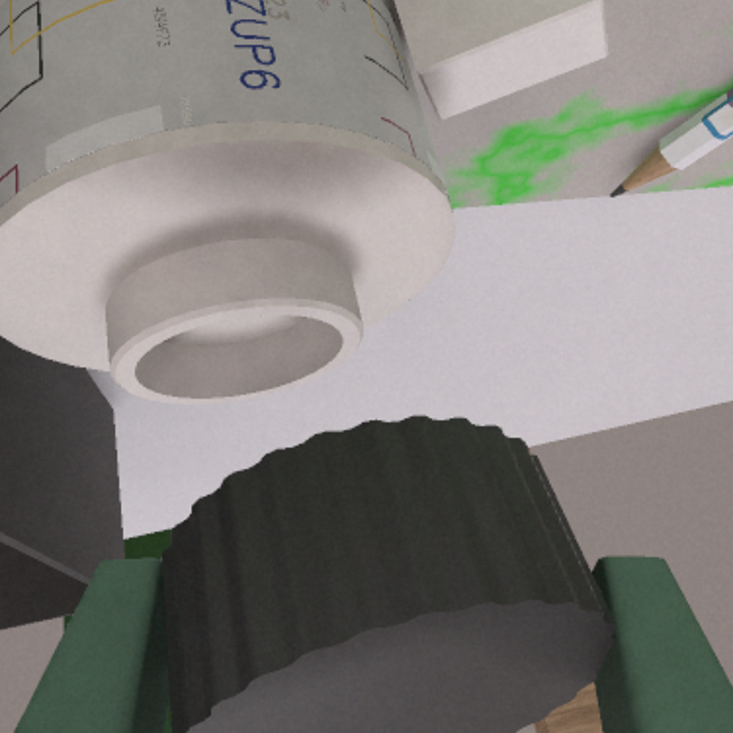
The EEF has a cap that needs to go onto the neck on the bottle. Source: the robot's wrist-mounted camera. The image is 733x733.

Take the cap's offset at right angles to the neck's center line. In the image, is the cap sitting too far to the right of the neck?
Yes
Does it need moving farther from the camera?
Yes.
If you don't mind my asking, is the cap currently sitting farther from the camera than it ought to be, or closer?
closer
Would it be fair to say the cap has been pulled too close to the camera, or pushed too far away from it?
pulled
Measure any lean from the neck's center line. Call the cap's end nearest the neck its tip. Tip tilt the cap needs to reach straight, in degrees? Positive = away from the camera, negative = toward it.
-19.1°
